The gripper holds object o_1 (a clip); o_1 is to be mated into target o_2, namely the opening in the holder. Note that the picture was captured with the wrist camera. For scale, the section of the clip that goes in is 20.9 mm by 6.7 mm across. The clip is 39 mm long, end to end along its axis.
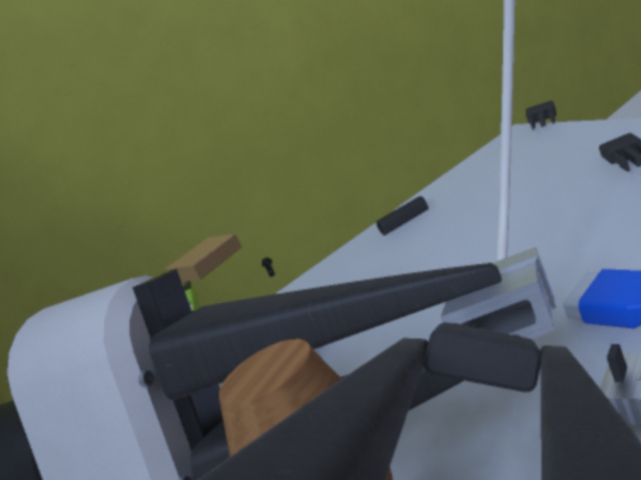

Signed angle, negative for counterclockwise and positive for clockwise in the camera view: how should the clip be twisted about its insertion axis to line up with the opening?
-31.5°
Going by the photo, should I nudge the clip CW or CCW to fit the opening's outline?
Nudge it 31.5° CCW.
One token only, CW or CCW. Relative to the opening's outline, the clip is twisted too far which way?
CW
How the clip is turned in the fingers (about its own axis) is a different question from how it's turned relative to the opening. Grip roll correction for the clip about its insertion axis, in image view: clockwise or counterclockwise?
counterclockwise
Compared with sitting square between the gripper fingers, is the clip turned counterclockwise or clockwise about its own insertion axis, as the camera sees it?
Clockwise
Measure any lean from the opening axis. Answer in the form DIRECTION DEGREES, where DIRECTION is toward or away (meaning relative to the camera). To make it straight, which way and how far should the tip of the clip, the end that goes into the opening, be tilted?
toward 14.1
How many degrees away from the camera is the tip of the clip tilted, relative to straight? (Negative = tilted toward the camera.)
14.1°
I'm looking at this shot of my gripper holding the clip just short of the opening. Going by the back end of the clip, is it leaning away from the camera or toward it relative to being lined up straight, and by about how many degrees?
Toward the camera, 14.1°
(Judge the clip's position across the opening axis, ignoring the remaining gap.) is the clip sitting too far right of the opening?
no
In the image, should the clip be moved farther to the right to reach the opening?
Yes
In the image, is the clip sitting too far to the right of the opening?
No
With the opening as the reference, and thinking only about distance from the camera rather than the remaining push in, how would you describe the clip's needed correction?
Closer to the camera
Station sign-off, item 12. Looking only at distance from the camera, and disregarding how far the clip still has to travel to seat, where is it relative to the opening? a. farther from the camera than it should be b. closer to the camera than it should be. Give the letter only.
a
